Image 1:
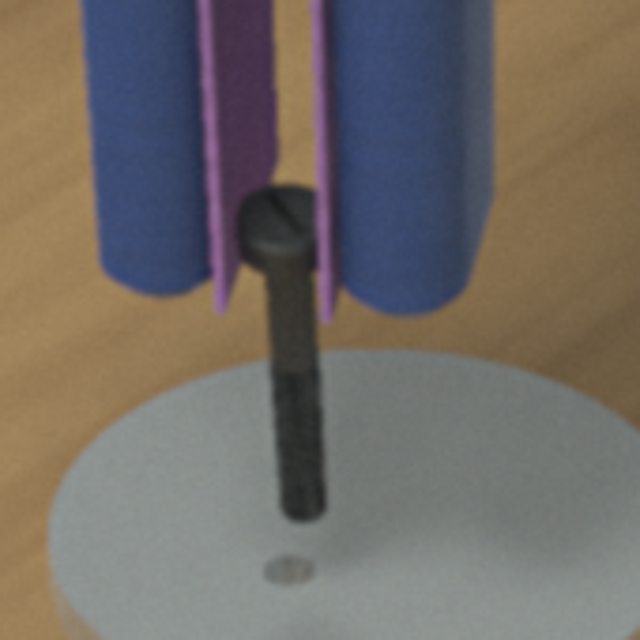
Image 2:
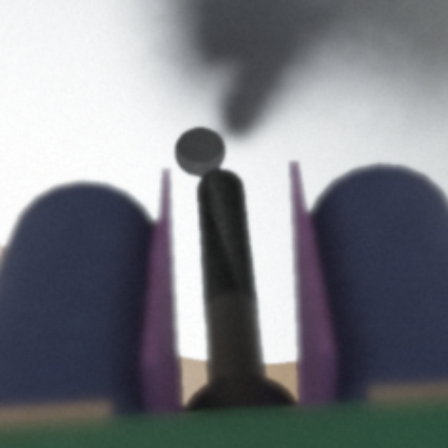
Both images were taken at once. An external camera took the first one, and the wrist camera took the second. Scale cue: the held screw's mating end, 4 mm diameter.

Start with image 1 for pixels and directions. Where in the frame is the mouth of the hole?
(289, 570)
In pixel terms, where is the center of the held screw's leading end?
(303, 507)
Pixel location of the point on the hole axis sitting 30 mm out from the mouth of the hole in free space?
(276, 250)
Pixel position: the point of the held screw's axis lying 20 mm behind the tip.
(292, 328)
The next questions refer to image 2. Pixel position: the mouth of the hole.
(199, 152)
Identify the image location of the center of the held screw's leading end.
(220, 188)
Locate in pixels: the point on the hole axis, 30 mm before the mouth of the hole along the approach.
(197, 286)
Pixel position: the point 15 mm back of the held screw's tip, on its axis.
(229, 298)
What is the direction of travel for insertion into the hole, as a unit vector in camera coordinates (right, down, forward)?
[-0.05, -0.16, 0.99]
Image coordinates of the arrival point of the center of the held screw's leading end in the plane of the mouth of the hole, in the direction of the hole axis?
(219, 162)
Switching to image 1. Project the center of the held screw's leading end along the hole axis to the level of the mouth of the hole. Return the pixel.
(306, 579)
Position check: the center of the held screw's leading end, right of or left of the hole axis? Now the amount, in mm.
1.4 mm right
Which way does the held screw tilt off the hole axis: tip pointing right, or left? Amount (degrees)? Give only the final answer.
1.0° right
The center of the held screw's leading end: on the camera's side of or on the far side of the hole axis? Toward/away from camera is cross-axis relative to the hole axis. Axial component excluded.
Camera's side
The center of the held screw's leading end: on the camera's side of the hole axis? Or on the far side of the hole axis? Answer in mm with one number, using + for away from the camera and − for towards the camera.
-1.2
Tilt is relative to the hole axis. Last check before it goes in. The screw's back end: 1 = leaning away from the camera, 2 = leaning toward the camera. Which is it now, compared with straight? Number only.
2
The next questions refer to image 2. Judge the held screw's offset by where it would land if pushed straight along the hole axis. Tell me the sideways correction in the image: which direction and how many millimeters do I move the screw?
Left, 1.6 mm
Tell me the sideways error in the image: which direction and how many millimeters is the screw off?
Right, 1.6 mm
